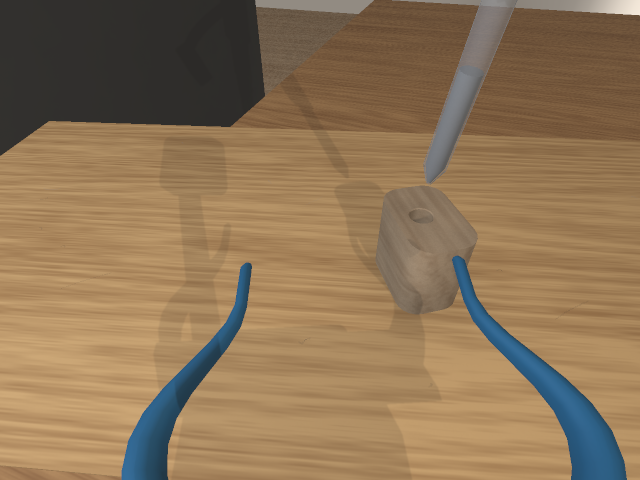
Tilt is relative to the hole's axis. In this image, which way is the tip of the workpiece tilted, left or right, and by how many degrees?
Left, 7 degrees

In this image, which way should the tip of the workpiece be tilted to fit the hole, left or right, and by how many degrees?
Right, 7 degrees

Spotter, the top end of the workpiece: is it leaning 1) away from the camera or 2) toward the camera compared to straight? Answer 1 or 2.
2

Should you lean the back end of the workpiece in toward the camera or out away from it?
away

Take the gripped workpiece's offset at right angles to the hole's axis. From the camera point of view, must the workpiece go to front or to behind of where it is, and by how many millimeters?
To front, 4.6 mm
